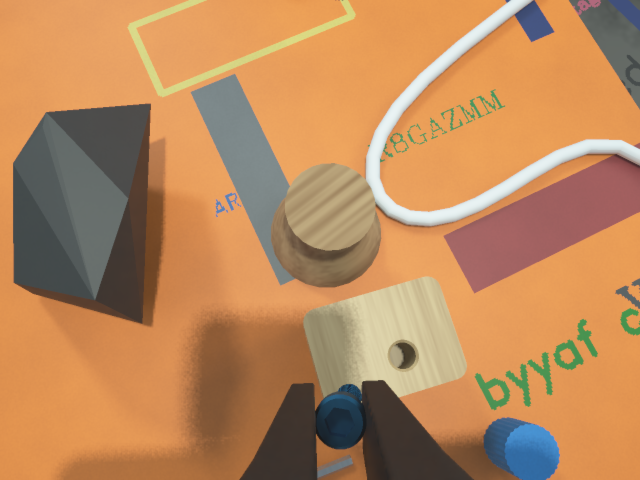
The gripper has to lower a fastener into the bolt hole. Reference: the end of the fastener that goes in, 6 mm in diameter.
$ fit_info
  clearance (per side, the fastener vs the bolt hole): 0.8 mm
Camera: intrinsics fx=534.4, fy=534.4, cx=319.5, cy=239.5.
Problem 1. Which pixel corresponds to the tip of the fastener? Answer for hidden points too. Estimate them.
(349, 396)
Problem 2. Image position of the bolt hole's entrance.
(403, 355)
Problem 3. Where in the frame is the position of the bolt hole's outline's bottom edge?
(403, 369)
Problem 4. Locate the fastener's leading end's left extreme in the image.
(336, 396)
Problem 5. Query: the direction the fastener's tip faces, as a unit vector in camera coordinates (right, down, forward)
[0.11, 0.15, 0.98]
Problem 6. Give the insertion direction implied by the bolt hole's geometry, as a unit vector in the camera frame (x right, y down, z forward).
[-0.02, 0.22, 0.98]
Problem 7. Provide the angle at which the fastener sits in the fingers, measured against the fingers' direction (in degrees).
22
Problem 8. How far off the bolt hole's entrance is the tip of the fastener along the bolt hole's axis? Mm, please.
Can't tell exactly from nearly end-on: probably 26 to 43 mm. A side view would settle it.
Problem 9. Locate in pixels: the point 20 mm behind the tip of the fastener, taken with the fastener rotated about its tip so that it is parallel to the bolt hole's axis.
(357, 403)
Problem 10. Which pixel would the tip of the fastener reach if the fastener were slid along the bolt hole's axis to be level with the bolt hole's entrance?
(341, 389)
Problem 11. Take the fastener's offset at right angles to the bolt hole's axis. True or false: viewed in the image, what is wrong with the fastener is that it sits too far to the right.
False
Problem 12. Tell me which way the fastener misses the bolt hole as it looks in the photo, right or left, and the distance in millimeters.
Left, 18 millimeters
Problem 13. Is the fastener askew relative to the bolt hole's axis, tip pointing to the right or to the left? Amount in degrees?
8 deg right
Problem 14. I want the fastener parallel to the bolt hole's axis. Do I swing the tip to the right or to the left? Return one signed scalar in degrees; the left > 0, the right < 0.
8
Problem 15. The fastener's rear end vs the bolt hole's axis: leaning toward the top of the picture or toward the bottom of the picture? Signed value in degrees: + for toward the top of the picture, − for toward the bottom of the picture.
-4
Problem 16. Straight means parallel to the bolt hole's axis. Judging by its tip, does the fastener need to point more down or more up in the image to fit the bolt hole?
down
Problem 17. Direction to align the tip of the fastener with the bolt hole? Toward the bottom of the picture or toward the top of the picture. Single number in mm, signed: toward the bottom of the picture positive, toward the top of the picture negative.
-10
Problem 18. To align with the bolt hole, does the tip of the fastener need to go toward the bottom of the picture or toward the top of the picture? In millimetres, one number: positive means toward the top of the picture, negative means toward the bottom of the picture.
10
